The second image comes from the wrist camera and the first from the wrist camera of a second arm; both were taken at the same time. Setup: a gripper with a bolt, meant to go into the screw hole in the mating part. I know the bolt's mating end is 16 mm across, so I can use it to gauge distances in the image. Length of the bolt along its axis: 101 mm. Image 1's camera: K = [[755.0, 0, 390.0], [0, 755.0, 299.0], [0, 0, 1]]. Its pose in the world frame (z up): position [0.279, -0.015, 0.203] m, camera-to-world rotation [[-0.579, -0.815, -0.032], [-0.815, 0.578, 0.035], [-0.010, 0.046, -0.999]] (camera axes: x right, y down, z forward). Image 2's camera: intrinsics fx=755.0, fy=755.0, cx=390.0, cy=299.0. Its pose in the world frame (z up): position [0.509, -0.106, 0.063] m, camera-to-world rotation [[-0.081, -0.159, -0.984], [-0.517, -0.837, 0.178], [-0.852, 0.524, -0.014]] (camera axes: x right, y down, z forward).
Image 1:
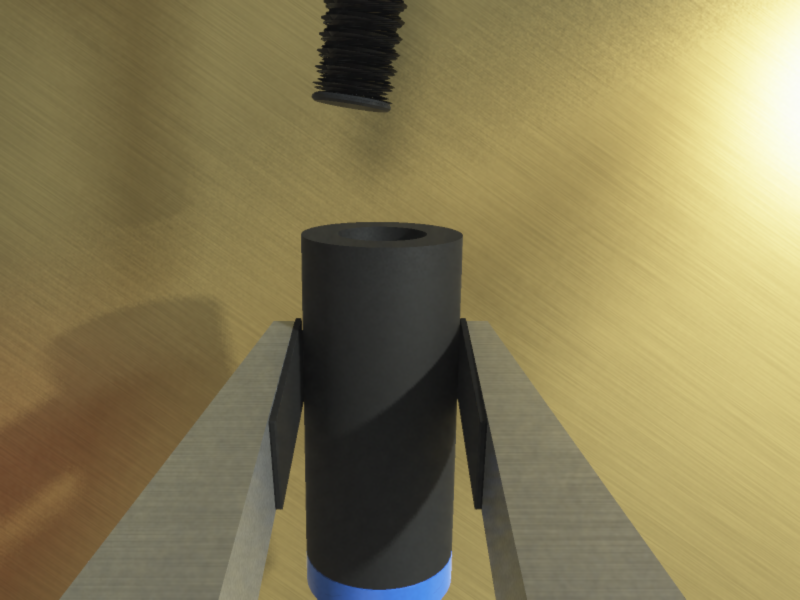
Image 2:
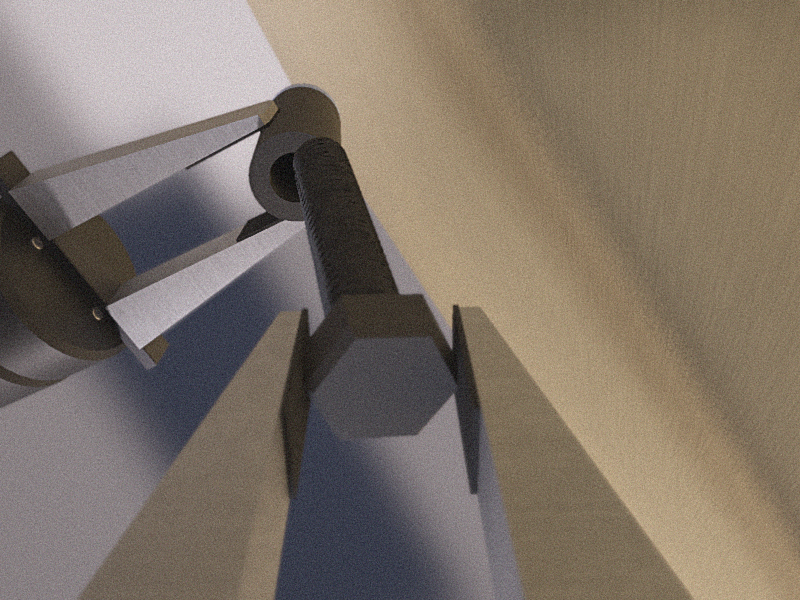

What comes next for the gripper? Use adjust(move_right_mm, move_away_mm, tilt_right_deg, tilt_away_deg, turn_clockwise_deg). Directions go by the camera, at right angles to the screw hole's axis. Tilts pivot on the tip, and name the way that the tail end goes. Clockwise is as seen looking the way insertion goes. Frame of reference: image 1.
adjust(5.9, -13.4, -8, -4, 0)
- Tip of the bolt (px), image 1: (350, 106)
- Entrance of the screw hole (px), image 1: (382, 233)
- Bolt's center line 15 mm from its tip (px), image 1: (362, 25)
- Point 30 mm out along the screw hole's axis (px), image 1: (383, 61)
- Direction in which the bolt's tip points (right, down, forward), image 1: [-0.15, 0.97, 0.18]
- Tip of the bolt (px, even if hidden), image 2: (320, 162)
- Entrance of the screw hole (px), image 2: (295, 177)
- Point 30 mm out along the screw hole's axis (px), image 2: (290, 212)
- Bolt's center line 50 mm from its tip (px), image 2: (345, 247)
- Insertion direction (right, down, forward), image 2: [-0.07, -0.46, 0.88]
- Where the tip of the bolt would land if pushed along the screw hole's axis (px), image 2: (321, 140)
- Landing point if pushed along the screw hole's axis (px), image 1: (351, 222)
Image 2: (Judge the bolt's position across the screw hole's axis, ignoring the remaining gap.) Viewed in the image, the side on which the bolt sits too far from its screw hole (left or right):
Right
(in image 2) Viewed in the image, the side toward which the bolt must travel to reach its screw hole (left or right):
Left
